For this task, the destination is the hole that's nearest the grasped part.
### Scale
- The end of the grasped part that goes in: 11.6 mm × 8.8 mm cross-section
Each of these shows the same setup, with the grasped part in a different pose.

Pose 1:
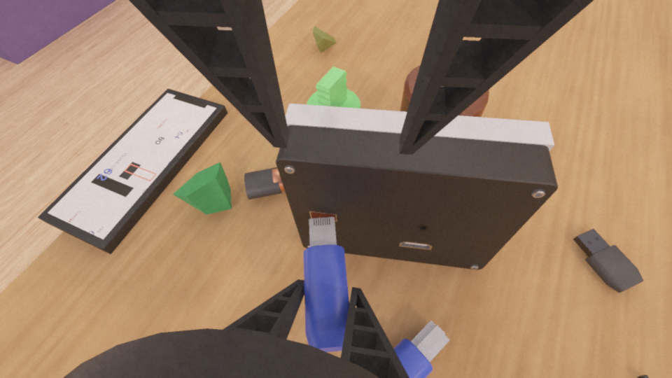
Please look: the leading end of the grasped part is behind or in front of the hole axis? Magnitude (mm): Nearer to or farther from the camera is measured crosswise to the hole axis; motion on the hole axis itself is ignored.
2 mm in front
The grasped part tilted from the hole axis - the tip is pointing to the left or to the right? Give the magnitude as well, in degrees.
13° left
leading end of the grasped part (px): (322, 220)

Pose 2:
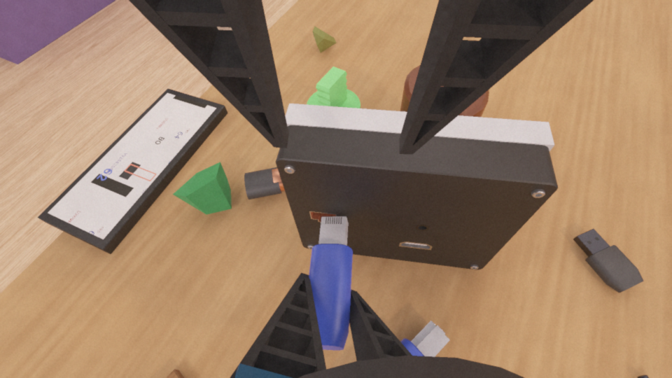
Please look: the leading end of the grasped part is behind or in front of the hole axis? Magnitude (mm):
2 mm in front
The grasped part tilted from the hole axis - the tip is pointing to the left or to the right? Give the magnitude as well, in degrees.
4° left
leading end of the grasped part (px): (335, 219)

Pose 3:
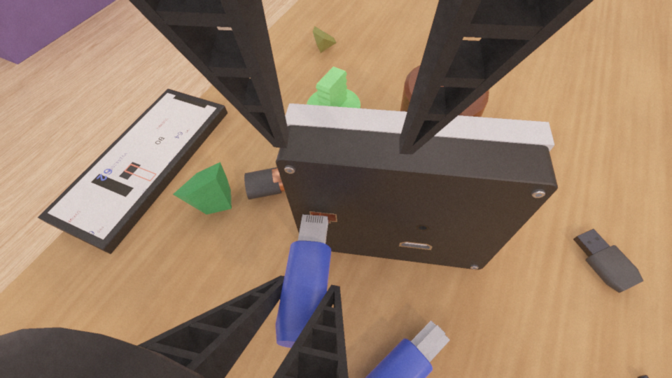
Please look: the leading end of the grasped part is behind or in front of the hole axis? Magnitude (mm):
1 mm in front
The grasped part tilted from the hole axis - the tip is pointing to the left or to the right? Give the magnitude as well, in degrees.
3° left
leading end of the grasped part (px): (315, 218)

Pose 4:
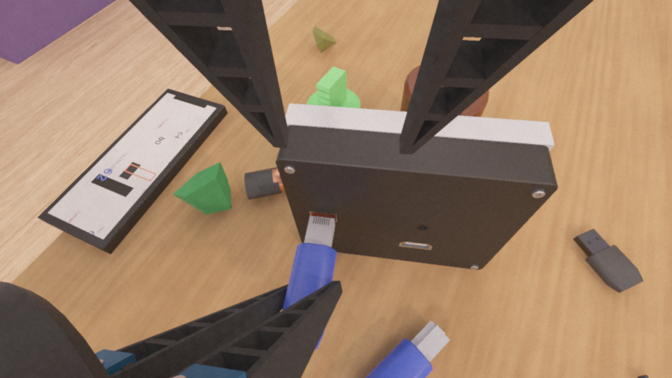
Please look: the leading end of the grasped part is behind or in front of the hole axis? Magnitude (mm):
0 mm
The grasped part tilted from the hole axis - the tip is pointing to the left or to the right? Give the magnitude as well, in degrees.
0°
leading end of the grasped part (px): (322, 220)

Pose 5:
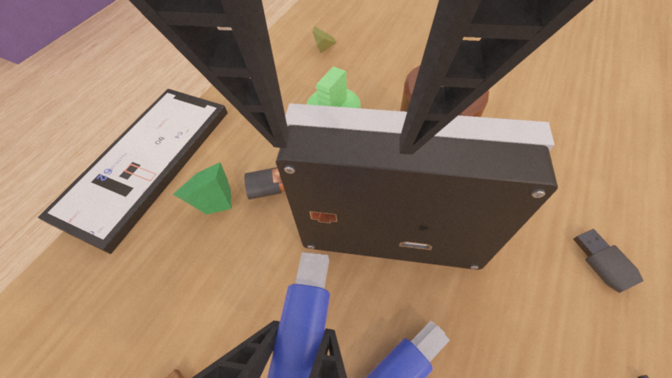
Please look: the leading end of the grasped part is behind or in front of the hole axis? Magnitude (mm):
0 mm
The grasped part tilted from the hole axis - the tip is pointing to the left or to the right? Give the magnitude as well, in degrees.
0°
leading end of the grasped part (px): (315, 256)

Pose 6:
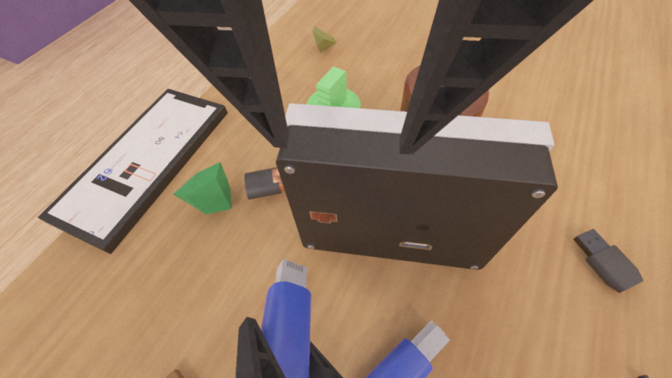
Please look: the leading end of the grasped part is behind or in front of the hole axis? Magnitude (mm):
6 mm behind
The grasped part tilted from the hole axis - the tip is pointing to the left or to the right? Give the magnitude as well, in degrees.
6° left
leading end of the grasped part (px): (292, 267)

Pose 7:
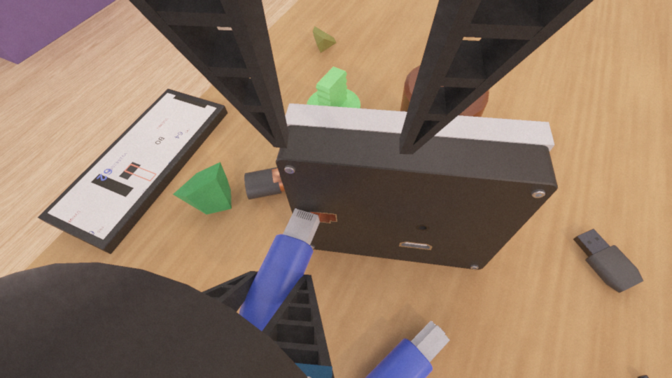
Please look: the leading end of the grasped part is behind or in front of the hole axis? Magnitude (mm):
1 mm in front
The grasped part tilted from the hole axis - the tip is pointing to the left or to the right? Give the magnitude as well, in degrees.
11° right
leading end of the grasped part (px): (307, 214)

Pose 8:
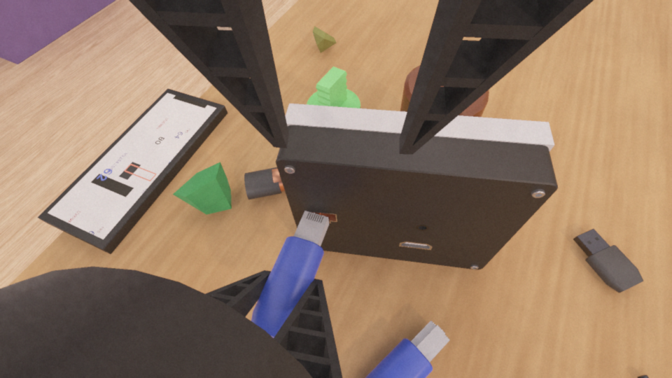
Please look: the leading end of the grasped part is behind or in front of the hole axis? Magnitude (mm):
1 mm in front
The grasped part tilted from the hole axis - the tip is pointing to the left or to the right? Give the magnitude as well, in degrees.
10° right
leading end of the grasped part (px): (317, 217)
